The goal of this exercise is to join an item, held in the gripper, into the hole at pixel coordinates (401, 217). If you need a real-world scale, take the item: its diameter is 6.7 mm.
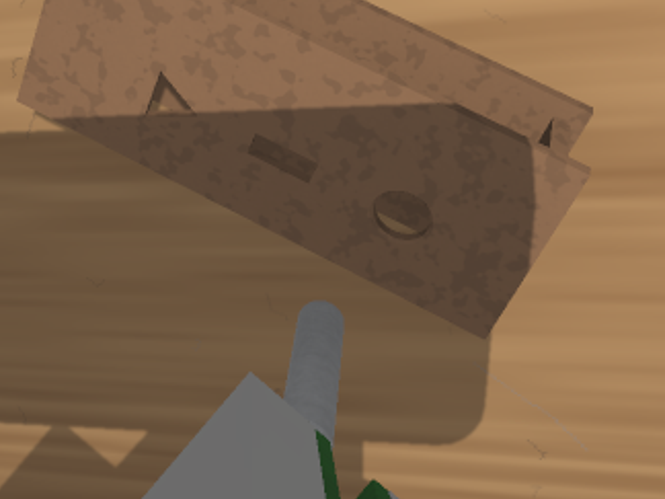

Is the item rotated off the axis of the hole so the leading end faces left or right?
left
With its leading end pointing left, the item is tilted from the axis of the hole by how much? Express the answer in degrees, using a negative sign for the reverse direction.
7
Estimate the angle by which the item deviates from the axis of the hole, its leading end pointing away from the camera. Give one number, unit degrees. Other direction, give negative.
16
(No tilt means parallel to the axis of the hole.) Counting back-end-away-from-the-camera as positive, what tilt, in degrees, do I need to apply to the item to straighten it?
16 degrees
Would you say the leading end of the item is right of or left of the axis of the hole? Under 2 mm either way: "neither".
left
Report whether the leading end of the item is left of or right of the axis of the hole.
left
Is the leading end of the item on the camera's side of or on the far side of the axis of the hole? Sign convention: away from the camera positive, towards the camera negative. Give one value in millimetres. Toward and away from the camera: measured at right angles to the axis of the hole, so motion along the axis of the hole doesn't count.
8.8
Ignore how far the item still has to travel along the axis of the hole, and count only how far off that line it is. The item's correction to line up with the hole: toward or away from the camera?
Toward
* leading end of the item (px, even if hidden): (321, 320)
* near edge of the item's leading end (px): (325, 303)
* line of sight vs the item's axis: 29°
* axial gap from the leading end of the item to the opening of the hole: 17.3 mm
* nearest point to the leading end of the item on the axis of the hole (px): (378, 292)
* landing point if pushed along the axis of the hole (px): (348, 244)
